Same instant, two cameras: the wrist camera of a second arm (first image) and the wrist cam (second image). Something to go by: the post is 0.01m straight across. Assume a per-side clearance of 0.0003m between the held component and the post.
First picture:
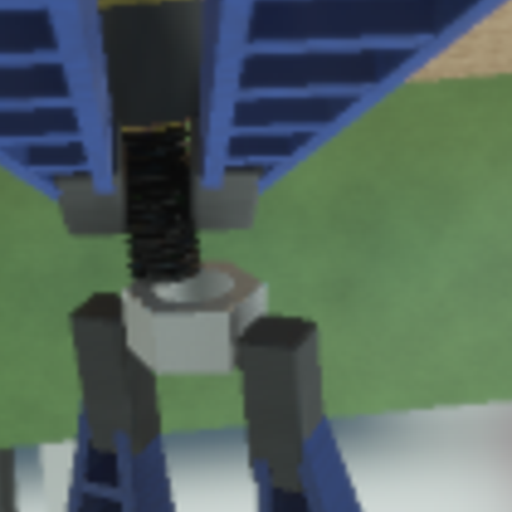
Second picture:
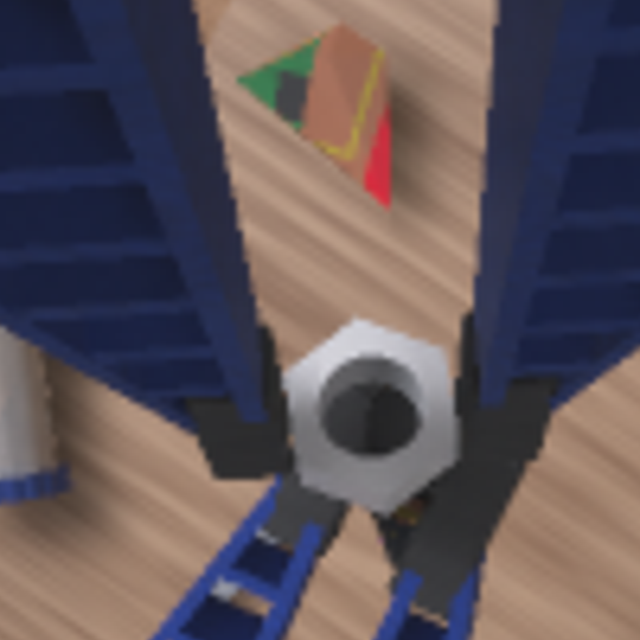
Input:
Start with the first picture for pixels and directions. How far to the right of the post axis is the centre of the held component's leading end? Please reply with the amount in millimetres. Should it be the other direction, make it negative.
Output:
3.4
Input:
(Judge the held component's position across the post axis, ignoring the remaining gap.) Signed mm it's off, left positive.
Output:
-3.4 mm
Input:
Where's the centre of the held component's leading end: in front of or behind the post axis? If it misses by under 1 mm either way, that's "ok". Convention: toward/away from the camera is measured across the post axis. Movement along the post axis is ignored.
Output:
in front
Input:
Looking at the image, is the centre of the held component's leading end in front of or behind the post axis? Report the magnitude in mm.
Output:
2.8 mm in front
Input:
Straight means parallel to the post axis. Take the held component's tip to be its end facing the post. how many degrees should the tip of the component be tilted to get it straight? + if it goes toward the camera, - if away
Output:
-6°
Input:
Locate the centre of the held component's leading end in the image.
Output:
(193, 285)
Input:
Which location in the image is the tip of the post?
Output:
(165, 273)
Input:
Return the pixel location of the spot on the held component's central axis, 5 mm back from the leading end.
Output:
(195, 320)
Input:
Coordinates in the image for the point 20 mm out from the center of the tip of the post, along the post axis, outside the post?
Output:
(179, 414)
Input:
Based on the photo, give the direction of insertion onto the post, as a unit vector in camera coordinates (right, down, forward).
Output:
[-0.10, -0.96, -0.27]
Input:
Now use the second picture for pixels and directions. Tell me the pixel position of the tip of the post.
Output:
(412, 422)
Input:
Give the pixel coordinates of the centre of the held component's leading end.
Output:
(371, 430)
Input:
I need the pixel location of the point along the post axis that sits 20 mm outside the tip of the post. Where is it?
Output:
(406, 376)
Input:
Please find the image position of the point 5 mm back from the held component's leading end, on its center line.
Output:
(371, 416)
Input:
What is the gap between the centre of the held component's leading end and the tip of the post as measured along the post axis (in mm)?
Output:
1.0
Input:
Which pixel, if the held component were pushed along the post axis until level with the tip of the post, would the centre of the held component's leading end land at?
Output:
(372, 432)
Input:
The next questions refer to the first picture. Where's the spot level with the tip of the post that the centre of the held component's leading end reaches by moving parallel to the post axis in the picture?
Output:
(192, 277)
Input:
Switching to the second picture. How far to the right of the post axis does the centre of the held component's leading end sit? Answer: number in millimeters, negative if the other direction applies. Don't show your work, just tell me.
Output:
-4.2
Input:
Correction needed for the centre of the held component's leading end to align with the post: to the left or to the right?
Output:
right
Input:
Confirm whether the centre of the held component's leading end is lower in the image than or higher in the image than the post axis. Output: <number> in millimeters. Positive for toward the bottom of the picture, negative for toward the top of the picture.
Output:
1.0
